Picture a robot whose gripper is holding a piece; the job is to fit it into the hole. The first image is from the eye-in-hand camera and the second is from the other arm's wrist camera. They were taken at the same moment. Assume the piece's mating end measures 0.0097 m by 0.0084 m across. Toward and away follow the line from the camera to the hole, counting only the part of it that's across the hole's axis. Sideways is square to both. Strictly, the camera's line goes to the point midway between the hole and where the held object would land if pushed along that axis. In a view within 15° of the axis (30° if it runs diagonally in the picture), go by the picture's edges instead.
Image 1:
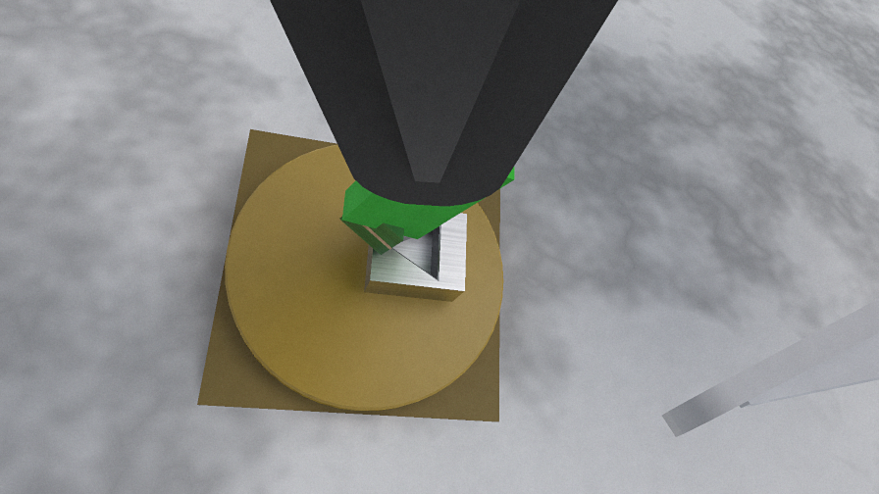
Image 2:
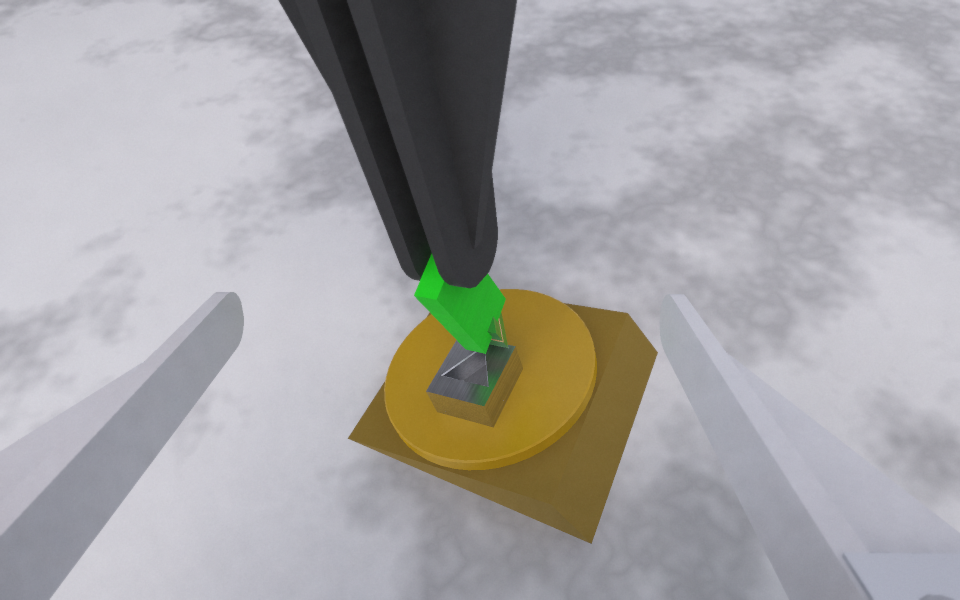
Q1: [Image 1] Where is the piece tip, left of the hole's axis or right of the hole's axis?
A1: Left
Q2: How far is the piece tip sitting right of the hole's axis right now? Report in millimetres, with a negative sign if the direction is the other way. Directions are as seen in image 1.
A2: -10.0
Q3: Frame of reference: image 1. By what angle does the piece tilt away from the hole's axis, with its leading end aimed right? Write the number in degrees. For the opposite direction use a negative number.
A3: -15.3
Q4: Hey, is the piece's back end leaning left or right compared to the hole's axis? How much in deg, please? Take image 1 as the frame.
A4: Right, 15.3°
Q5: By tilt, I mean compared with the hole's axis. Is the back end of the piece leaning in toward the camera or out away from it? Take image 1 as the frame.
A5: away
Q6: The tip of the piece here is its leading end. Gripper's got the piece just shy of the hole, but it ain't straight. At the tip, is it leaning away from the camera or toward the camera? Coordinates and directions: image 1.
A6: Toward
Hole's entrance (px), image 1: [420, 245]
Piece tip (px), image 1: [368, 226]
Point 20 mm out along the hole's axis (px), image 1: [450, 202]
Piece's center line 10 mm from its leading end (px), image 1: [393, 207]
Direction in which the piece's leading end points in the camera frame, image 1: [-0.52, 0.29, 0.80]
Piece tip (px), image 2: [494, 334]
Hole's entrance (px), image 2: [471, 368]
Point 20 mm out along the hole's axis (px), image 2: [445, 310]
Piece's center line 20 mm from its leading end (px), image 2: [462, 296]
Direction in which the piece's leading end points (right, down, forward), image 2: [0.36, 0.45, 0.82]
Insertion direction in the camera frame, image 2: [0.26, 0.69, 0.68]
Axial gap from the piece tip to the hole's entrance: 1.2 mm
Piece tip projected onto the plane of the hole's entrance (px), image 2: [495, 337]
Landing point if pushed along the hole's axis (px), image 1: [367, 229]
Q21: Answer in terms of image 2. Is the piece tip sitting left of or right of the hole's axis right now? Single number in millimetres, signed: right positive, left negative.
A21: 8.1
